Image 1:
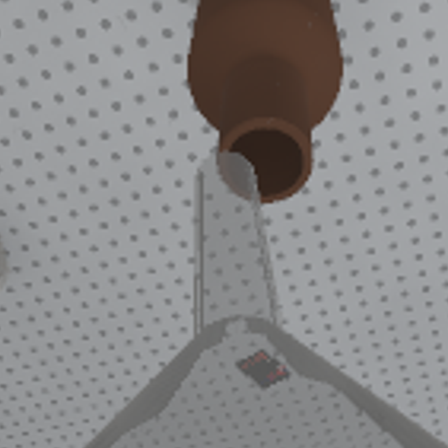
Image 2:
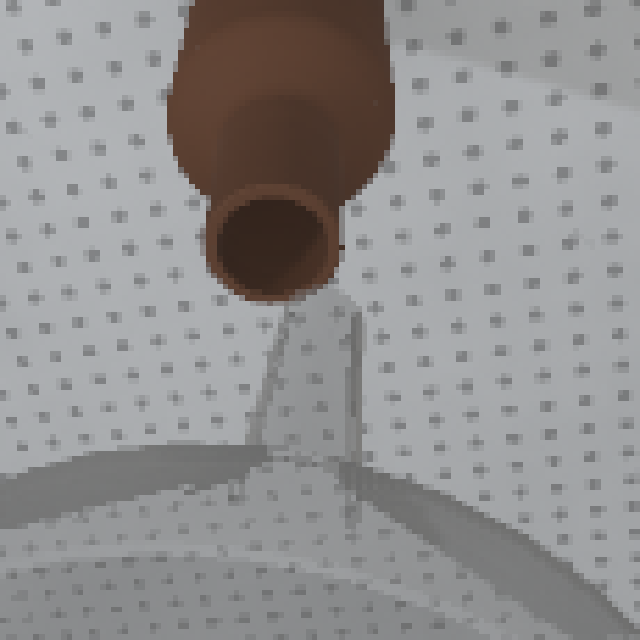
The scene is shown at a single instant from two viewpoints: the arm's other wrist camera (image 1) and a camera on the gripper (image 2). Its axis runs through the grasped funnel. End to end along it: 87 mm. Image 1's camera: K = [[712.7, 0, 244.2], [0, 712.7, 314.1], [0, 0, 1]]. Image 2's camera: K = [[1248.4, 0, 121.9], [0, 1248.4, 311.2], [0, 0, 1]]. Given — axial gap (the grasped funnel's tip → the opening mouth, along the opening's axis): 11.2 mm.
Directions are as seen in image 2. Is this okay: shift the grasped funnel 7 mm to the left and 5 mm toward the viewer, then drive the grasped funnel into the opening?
Not yet. Swing the grasped funnel's back end 4° to the right and 6° away from the viewer, pivoting on its tip. Then make that move, and push it straight in.
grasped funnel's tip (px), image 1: (225, 176)
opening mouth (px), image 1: (265, 163)
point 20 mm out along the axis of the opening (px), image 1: (265, 223)
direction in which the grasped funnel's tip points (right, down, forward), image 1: [-0.07, -0.74, 0.67]
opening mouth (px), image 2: (272, 247)
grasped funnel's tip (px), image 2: (322, 323)
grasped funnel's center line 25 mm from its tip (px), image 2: (305, 429)
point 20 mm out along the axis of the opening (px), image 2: (267, 331)
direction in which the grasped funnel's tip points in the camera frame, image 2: [0.21, -0.45, 0.87]
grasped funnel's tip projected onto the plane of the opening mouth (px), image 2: (321, 277)
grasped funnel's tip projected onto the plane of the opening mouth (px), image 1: (227, 144)

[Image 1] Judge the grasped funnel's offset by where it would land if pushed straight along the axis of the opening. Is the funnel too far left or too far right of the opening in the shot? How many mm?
Left, 7 mm

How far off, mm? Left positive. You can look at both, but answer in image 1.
7 mm
